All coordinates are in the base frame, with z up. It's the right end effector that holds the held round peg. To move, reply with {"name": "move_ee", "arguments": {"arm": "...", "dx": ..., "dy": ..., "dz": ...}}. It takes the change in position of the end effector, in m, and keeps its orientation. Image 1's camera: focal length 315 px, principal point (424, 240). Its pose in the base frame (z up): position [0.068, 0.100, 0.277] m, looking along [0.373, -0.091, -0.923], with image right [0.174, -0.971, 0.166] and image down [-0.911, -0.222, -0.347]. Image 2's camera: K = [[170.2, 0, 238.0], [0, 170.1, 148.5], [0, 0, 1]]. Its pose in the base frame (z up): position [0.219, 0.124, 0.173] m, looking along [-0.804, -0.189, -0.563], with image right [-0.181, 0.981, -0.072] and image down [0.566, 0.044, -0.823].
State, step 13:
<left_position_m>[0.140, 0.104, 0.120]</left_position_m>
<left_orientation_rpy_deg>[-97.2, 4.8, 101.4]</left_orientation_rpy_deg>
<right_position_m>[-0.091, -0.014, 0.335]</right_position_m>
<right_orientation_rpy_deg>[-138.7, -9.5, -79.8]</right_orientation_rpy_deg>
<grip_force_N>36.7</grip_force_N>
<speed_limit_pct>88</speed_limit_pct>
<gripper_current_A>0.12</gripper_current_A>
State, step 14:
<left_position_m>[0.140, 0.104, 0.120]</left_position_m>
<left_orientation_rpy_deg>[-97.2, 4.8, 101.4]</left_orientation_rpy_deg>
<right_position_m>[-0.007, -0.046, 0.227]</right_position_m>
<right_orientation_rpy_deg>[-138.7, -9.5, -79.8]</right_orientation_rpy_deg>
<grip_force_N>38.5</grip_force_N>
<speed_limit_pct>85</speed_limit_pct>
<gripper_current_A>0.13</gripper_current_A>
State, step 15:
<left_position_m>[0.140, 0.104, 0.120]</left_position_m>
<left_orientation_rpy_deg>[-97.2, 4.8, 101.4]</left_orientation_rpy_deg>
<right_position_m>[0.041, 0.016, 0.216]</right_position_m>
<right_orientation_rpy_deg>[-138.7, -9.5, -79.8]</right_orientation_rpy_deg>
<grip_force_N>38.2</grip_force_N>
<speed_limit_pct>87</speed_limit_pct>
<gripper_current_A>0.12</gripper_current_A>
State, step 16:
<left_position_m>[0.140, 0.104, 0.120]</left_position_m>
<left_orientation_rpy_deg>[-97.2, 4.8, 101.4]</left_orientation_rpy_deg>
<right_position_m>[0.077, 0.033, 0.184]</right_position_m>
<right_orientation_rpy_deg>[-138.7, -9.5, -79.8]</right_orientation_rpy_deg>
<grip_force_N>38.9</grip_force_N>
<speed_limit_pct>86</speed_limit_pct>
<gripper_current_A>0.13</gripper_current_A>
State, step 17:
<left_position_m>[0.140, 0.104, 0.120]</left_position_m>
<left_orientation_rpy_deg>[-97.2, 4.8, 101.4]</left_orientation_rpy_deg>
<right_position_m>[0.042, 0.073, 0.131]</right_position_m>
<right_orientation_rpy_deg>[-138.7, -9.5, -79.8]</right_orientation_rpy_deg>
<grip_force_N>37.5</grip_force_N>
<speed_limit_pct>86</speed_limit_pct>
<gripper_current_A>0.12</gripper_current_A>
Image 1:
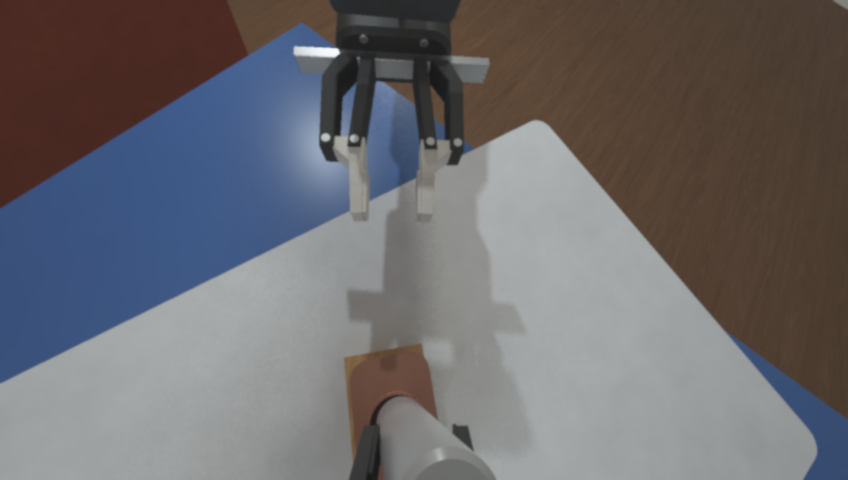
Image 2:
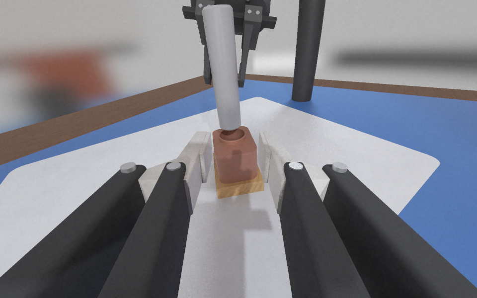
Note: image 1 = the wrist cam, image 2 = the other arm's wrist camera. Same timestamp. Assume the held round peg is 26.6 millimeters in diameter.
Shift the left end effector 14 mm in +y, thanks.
{"name": "move_ee", "arguments": {"arm": "left", "dx": 0.000, "dy": 0.014, "dz": 0.000}}
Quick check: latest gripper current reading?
0.12 A
